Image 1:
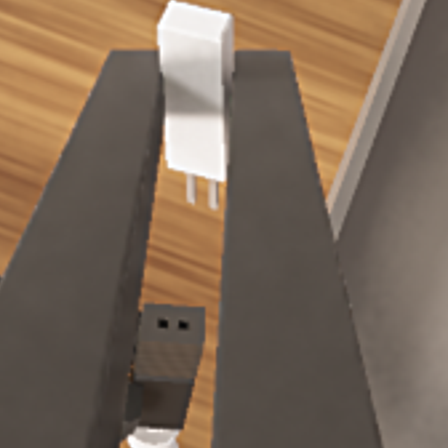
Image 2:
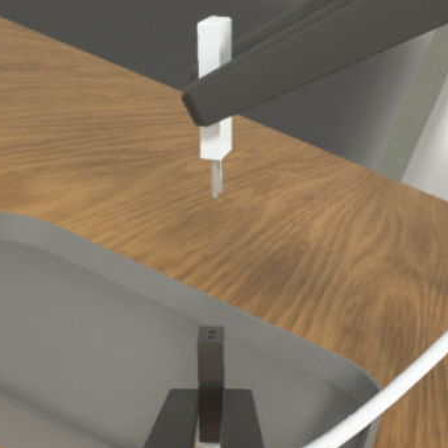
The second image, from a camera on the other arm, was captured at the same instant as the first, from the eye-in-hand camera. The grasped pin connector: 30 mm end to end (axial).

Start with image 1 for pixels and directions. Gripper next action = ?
Swing the grasped pin connector's tail end 8 degrees right, pivoting on its tip. Roll it 17 degrees counterclockwise, as seen from its tail end. Move the grasped pin connector 1.3 mm away from the camera. Then slide it straight in.

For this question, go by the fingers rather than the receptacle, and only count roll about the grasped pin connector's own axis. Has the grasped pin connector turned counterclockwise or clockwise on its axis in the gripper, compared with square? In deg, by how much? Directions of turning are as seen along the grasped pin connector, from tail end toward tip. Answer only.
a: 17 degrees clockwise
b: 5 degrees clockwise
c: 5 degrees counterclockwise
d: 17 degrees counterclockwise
a
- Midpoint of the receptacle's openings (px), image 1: (173, 323)
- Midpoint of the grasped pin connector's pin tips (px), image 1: (203, 203)
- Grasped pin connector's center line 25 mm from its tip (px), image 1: (197, 52)
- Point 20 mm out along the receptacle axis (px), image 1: (193, 233)
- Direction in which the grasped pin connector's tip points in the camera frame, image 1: [-0.02, 0.69, 0.72]
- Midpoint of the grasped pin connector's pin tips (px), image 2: (216, 194)
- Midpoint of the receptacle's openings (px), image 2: (211, 334)
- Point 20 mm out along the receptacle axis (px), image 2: (209, 236)
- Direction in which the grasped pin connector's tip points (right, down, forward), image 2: [-0.02, 0.84, 0.54]
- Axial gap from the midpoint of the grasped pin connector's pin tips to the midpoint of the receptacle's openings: 28.0 mm
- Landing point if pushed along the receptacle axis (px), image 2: (218, 333)
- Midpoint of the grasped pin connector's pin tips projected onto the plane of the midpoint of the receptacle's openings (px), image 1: (174, 334)

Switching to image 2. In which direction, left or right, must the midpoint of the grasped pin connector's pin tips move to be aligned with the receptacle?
Left
